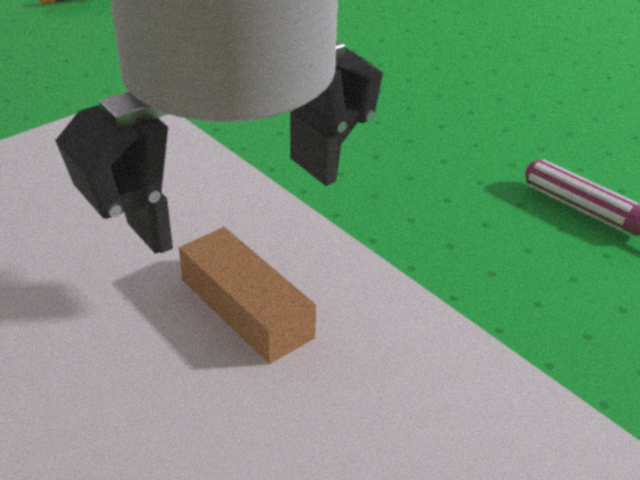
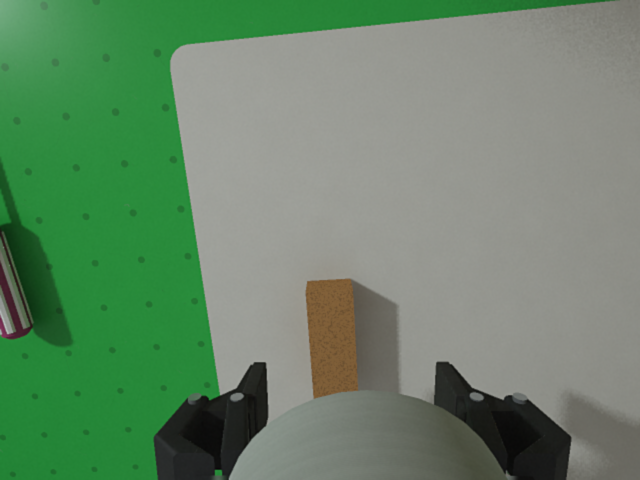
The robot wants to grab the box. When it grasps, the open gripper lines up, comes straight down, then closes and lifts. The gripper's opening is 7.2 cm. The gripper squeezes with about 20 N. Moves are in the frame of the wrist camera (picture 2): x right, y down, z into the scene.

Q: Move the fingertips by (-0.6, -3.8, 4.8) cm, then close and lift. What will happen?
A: It's held firmly, and lifts cleanly.
